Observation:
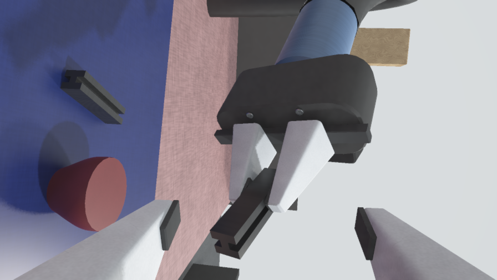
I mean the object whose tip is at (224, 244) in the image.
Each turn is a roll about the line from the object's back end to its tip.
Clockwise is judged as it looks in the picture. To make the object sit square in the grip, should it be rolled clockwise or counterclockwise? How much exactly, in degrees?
5 degrees counterclockwise
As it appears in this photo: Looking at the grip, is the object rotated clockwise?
yes
